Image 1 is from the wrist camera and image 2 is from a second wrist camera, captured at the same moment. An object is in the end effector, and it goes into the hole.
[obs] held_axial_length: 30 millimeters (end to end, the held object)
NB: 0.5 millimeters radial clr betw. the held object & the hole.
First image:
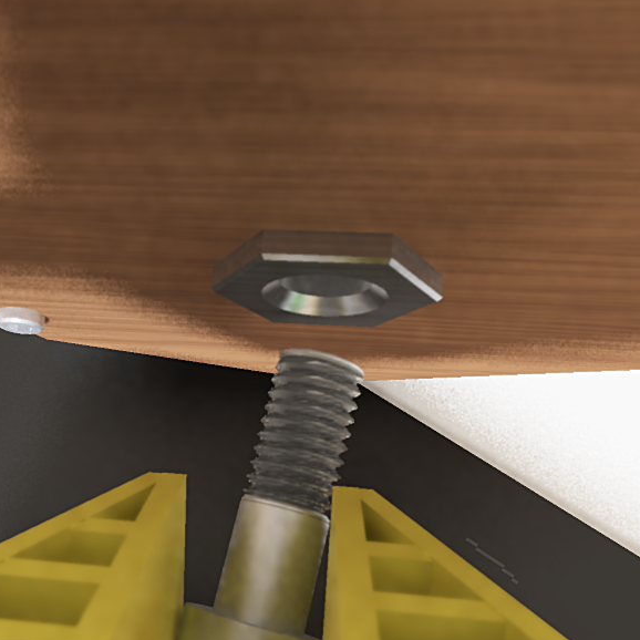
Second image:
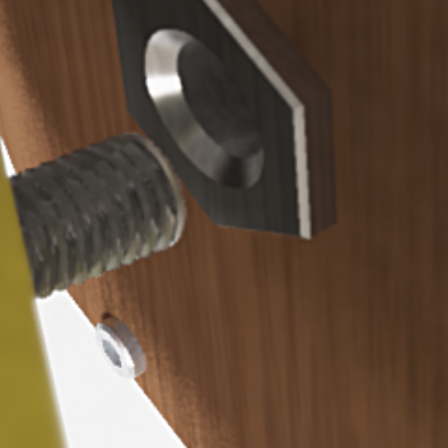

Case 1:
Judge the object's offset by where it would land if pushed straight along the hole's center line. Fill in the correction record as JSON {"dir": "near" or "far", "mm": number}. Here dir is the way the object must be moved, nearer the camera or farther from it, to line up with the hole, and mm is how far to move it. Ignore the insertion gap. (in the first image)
{"dir": "far", "mm": 3.7}
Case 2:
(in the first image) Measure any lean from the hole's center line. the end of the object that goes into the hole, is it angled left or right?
right
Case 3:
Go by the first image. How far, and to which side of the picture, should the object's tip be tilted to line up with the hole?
11° to the left
